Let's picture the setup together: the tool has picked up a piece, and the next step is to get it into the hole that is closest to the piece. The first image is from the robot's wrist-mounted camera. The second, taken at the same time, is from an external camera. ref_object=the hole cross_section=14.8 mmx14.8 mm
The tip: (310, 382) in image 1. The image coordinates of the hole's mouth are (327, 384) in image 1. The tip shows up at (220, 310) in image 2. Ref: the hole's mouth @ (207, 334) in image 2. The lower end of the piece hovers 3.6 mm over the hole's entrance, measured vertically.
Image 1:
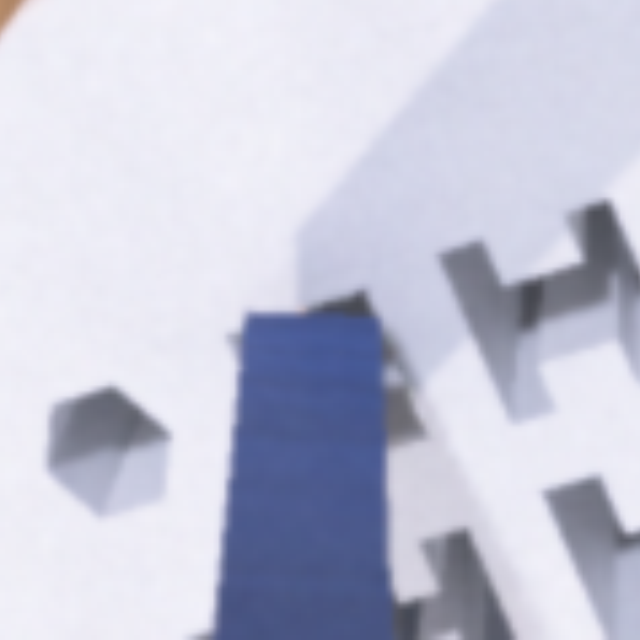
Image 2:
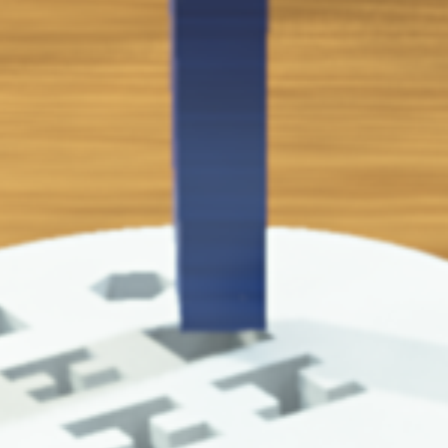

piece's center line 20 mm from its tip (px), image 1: (306, 517)
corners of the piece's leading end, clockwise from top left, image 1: (244, 310), (381, 318), (377, 454), (240, 446)
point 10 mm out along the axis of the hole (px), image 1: (311, 452)
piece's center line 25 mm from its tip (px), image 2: (219, 172)
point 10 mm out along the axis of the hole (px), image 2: (201, 276)
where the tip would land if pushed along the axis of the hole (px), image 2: (222, 330)
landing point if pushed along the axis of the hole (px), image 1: (316, 359)
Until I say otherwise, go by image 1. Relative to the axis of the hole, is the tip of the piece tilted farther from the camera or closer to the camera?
farther
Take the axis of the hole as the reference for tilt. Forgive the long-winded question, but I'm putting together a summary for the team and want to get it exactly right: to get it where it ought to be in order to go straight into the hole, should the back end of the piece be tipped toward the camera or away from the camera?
Away
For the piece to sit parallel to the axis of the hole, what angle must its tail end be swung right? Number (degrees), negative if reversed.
-7
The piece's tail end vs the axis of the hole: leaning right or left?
right
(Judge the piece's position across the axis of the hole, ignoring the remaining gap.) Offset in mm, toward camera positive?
2.1 mm
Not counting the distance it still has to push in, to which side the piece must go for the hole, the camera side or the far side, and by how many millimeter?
To the far side, 2.1 mm.
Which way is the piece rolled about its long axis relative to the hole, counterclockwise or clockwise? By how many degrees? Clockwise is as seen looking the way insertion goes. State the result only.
26 deg clockwise
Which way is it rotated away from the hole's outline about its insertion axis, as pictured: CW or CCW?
CW
